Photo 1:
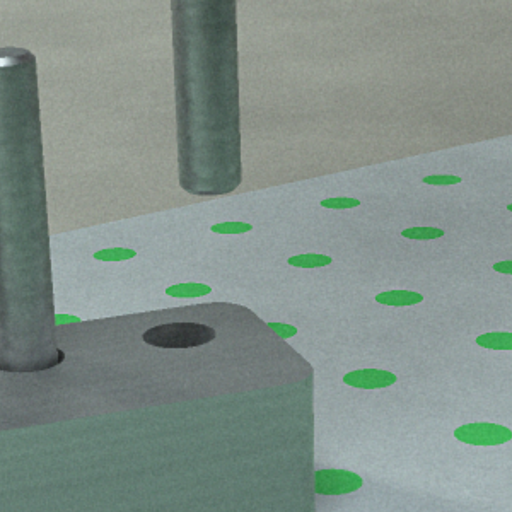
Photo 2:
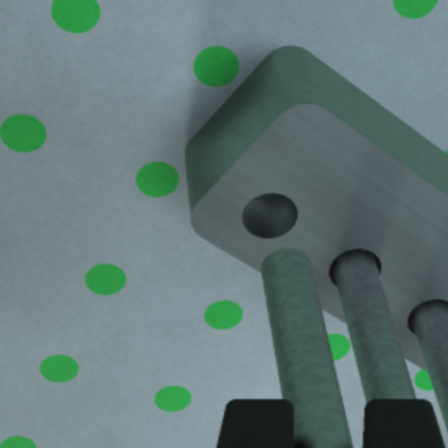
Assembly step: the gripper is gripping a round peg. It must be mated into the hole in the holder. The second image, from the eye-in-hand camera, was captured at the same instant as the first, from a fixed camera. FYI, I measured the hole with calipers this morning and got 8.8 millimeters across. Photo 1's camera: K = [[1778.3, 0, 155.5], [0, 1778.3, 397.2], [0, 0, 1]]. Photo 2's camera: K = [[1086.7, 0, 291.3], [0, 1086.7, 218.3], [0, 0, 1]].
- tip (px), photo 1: (210, 188)
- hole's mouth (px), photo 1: (179, 335)
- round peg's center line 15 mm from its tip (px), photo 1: (205, 56)
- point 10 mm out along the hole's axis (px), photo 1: (175, 254)
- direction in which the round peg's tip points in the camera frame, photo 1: [0.05, 0.92, 0.38]
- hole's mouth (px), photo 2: (270, 216)
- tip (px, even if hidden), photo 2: (285, 264)
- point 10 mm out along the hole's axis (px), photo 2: (277, 255)
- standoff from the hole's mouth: 1.86 cm
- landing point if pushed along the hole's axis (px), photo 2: (270, 189)
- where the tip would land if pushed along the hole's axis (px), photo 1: (216, 341)

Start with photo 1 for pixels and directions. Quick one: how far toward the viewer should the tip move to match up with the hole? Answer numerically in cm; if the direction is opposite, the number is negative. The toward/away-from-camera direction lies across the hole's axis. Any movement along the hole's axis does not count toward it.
-0.28

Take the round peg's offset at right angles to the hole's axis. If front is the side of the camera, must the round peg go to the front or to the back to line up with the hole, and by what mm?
To the back, 2.8 mm.

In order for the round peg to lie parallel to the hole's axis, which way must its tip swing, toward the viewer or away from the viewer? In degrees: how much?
0°

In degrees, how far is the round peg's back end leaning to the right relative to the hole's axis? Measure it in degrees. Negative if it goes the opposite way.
0
